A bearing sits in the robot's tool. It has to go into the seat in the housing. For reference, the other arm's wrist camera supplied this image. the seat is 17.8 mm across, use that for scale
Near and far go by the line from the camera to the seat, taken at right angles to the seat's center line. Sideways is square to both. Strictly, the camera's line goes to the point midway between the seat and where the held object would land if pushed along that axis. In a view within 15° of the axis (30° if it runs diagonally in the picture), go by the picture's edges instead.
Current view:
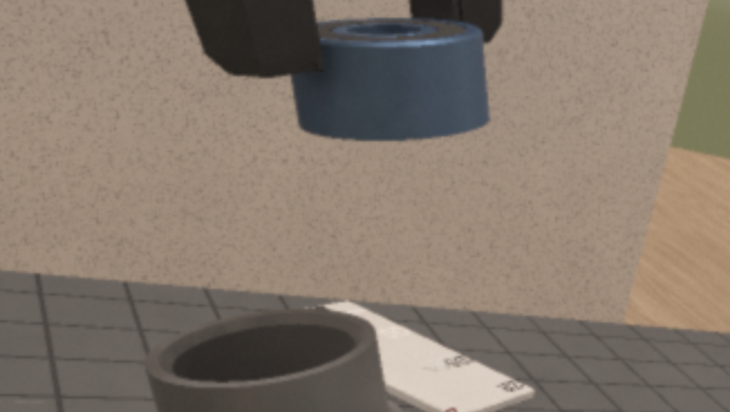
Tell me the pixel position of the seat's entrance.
(264, 344)
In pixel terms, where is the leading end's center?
(396, 120)
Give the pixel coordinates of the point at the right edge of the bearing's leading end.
(488, 116)
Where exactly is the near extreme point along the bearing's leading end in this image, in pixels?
(406, 140)
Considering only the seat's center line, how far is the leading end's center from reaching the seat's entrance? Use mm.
22.7 mm
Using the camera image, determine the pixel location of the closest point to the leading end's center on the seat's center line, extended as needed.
(215, 121)
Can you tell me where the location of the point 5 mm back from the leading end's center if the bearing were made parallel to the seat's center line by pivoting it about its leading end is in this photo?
(388, 65)
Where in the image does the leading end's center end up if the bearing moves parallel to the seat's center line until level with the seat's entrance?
(429, 343)
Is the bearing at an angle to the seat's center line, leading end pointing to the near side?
No
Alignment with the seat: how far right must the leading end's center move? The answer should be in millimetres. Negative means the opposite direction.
-16.0
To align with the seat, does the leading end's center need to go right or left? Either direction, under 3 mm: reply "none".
Left
